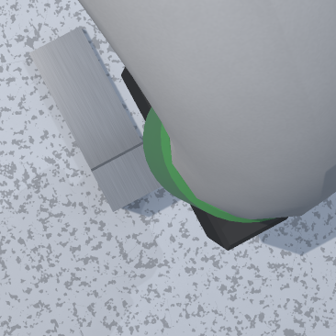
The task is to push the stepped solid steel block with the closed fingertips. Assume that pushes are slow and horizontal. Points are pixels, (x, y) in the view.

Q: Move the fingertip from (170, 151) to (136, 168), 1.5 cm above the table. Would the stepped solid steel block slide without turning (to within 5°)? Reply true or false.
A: false
